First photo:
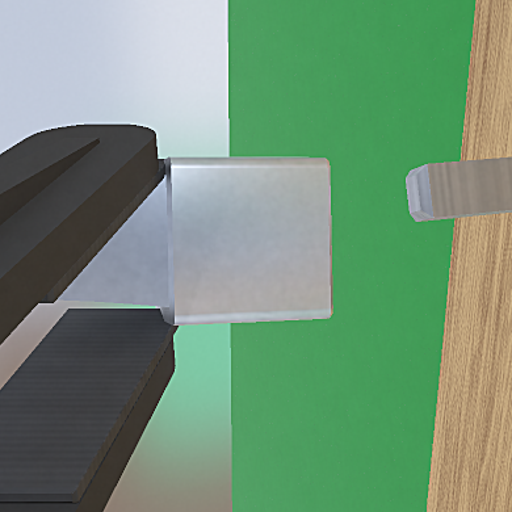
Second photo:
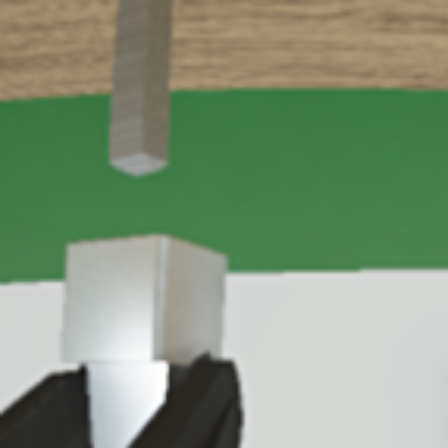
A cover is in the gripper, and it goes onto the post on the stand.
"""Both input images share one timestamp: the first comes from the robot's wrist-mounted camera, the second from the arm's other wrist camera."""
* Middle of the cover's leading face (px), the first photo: (312, 238)
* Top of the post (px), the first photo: (413, 194)
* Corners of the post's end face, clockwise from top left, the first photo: (405, 179), (416, 174), (420, 210), (409, 213)
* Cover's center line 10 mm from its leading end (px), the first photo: (216, 240)
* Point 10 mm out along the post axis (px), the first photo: (325, 202)
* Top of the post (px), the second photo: (138, 169)
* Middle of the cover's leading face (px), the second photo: (148, 249)
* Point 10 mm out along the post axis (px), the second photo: (137, 239)
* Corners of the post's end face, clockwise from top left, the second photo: (118, 168), (140, 163), (157, 170), (136, 175)
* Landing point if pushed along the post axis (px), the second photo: (149, 159)
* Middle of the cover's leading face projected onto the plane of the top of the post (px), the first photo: (423, 226)
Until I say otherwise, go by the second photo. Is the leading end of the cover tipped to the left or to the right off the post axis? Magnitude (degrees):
4° right
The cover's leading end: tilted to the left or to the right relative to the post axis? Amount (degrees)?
4° right
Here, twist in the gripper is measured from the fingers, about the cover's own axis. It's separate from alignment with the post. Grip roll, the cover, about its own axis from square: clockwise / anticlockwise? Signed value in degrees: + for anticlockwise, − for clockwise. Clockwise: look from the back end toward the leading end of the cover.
17
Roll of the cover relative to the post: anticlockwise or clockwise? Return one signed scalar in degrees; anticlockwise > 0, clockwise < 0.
-4
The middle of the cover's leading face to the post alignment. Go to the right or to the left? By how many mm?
1.5 mm left
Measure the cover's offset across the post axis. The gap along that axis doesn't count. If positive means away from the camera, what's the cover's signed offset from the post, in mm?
-4.2 mm
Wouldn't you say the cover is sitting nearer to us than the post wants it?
Yes
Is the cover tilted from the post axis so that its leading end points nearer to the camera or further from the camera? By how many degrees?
3° nearer
